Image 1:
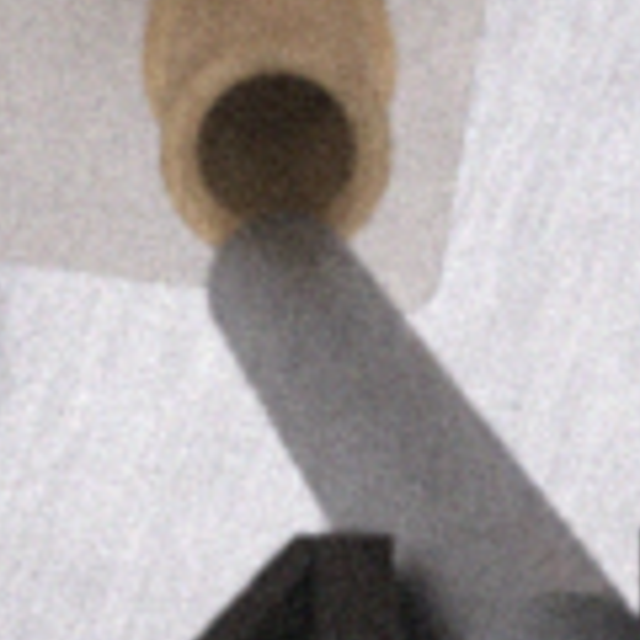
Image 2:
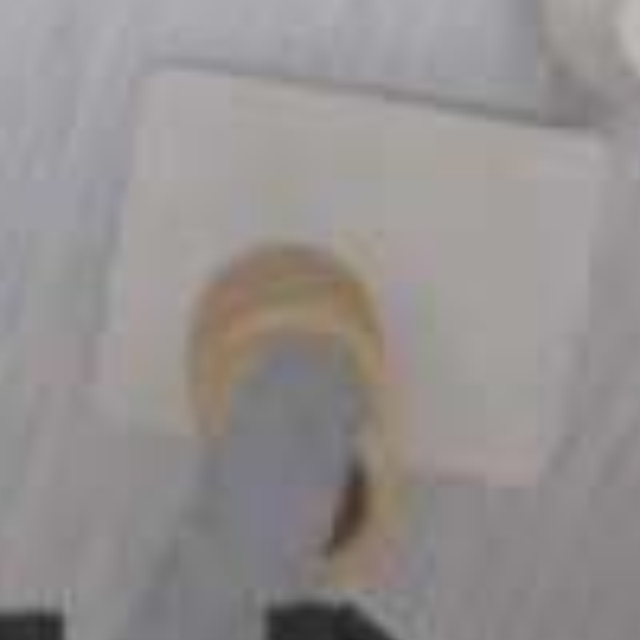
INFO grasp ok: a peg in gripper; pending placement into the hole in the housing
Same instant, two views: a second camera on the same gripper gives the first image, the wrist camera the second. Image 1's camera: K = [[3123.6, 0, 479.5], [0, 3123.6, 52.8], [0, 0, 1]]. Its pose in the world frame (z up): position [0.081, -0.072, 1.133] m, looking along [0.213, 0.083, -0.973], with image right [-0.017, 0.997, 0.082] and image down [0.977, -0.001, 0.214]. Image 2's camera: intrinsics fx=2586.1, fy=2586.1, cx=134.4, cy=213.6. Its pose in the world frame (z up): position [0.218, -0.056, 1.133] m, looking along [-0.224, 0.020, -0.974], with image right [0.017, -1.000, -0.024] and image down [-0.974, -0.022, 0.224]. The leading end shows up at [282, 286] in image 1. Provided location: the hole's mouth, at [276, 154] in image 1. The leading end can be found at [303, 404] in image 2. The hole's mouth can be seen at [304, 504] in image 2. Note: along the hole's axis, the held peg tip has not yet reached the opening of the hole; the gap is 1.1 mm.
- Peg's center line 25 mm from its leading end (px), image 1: [348, 384]
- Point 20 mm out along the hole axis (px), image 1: [282, 225]
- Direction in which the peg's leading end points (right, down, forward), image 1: [-0.24, -0.19, 0.95]
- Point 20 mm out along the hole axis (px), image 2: [313, 582]
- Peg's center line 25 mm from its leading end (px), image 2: [266, 497]
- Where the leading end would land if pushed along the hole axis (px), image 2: [302, 400]
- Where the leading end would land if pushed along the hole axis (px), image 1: [282, 282]
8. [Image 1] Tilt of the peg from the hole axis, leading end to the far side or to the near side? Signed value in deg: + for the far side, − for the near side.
0
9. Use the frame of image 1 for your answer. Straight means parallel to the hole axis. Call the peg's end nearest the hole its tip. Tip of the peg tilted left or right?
Left
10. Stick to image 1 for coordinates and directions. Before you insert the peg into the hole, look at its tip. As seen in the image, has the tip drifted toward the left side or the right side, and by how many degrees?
The left side, 9 degrees
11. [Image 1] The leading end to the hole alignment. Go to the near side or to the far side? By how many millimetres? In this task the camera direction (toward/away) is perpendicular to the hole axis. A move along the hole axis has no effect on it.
10.0 mm to the near side
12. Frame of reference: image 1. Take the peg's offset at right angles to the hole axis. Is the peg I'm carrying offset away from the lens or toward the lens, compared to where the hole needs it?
It's offset away from the lens.
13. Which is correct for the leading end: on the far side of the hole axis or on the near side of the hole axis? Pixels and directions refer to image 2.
Near side
